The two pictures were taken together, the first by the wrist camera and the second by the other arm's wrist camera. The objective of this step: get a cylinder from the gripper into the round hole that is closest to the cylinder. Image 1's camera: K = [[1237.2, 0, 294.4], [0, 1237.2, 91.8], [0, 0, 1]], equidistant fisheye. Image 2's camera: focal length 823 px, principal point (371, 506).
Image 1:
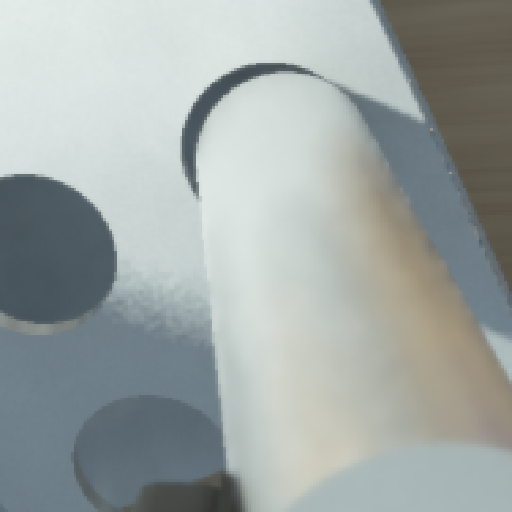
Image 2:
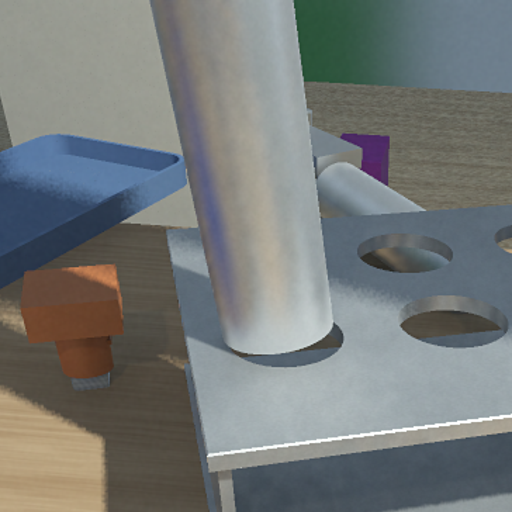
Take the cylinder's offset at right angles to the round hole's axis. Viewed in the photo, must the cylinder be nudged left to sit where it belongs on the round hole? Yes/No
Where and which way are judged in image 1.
Yes
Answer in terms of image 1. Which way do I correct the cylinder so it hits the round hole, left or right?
left
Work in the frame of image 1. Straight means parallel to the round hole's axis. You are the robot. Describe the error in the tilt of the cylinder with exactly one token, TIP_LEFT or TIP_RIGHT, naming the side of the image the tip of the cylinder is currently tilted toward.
TIP_LEFT
